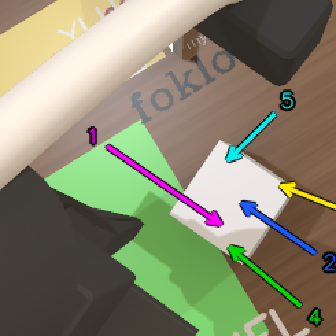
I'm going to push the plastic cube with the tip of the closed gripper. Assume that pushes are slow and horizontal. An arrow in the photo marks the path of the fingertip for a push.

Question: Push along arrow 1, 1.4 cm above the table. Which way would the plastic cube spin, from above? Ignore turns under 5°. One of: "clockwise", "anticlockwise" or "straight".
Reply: anticlockwise
